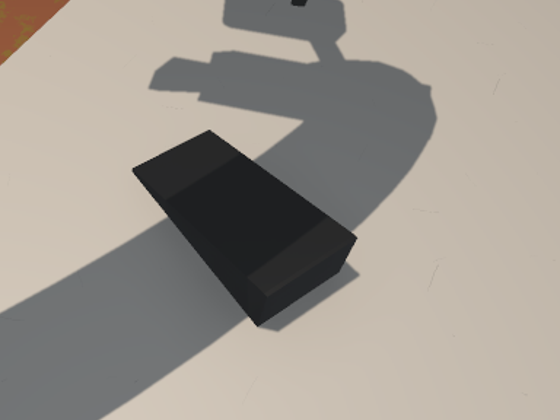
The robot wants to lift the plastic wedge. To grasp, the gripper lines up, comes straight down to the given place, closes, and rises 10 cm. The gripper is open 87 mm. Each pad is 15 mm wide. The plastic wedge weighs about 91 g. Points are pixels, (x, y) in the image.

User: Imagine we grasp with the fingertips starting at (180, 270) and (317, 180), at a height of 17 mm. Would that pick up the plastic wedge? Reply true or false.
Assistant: true
